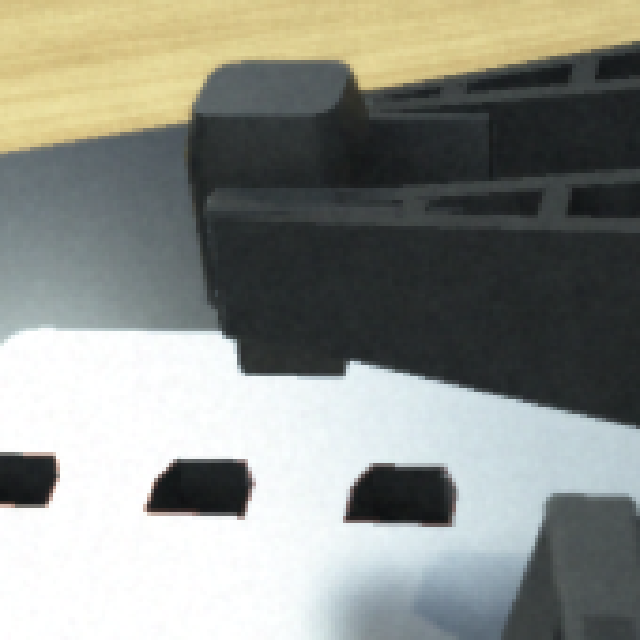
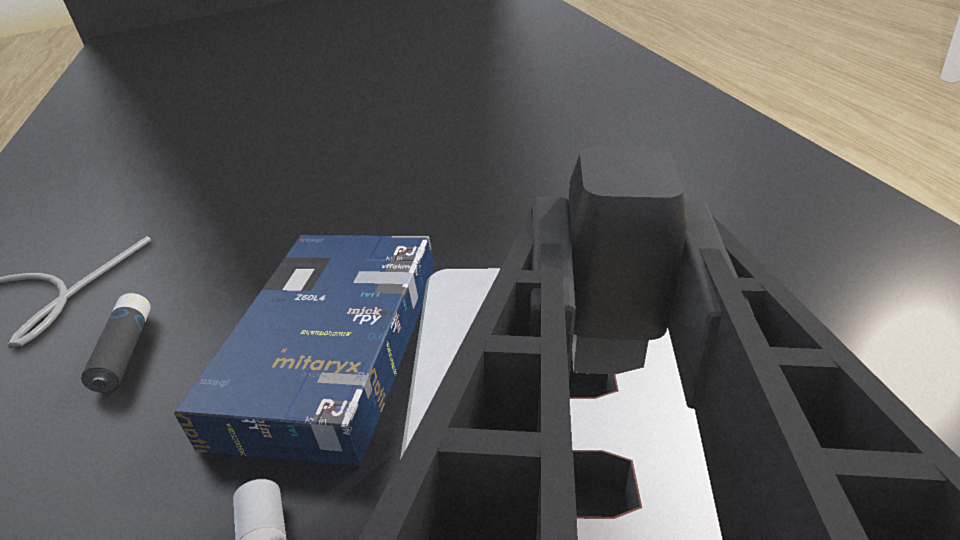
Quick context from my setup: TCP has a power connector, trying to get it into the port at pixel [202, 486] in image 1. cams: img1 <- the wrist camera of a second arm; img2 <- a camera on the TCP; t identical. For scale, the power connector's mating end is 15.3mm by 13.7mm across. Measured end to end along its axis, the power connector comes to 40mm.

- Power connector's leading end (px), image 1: [302, 351]
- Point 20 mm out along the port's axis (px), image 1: [187, 378]
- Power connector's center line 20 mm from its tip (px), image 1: [287, 225]
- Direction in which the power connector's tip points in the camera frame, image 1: [0.11, 0.72, 0.68]
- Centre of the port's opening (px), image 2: [584, 373]
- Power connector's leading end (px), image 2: [606, 348]
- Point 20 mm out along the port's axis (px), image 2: [591, 311]
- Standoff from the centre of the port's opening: 24.9 mm
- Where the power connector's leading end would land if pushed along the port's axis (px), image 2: [595, 429]
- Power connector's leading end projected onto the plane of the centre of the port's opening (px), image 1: [313, 488]

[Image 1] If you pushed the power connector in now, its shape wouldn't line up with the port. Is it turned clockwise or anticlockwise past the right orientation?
It's turned clockwise past it.

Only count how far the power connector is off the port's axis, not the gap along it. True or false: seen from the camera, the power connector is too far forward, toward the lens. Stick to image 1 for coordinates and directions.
True

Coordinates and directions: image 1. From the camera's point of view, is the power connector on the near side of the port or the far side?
The near side.

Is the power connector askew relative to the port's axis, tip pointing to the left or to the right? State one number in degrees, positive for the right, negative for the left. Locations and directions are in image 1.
1

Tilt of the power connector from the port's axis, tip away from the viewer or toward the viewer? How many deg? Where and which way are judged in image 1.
1° toward

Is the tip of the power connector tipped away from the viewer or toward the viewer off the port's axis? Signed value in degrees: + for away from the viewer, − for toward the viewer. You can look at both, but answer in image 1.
-1
